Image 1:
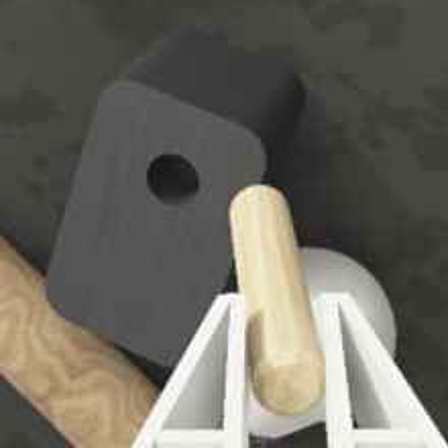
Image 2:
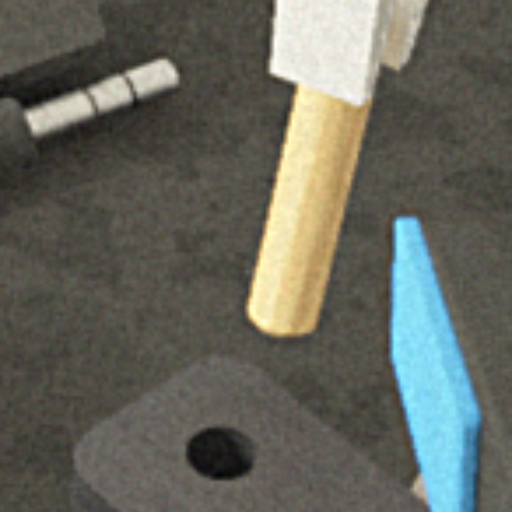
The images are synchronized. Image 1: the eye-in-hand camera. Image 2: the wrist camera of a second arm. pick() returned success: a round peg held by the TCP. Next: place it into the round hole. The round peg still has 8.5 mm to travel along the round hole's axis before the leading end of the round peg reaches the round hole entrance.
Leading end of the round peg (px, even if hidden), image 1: [258, 209]
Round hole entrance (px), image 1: [172, 180]
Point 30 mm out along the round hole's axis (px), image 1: [107, 263]
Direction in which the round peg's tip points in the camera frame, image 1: [-0.03, -0.22, 0.98]
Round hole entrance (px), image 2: [221, 453]
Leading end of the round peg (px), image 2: [280, 324]
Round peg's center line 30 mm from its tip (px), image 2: [328, 121]
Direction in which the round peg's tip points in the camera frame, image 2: [-0.18, 0.88, 0.44]
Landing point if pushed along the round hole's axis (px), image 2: [276, 369]
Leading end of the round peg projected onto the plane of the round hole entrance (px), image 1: [271, 187]
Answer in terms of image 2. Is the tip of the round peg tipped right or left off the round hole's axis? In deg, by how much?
Left, 7°
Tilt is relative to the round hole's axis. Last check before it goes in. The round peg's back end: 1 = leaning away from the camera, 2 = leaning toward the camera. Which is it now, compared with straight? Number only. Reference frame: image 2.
1
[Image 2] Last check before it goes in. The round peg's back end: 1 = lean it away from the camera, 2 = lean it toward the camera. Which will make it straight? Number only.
2
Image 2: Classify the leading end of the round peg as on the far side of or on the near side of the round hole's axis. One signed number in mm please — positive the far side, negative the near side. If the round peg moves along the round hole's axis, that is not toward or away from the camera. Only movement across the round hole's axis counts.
15.9
